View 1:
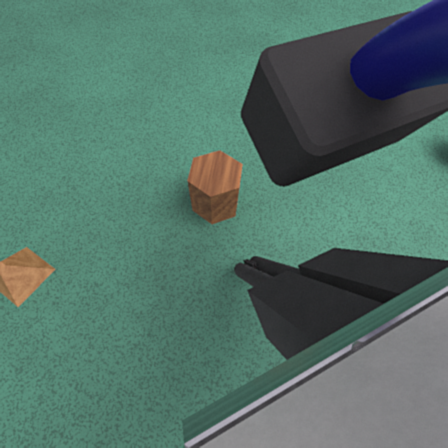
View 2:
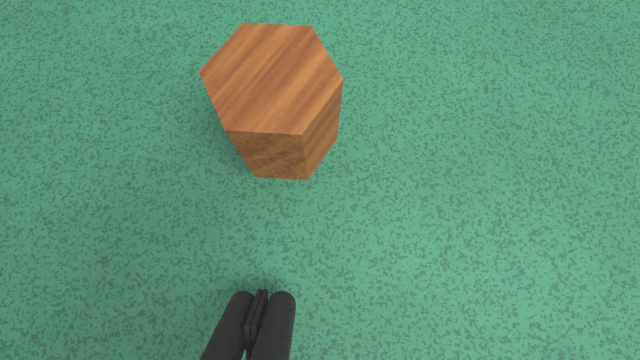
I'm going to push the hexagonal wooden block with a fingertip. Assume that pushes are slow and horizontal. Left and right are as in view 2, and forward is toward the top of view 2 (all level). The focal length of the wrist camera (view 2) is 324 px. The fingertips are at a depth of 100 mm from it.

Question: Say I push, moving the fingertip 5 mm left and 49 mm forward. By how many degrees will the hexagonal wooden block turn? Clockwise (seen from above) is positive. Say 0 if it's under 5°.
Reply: 8

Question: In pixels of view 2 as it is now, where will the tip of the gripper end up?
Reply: (255, 154)

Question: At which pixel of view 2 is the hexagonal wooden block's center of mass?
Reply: (279, 111)

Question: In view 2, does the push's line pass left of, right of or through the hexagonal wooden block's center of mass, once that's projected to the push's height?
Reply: Left of it
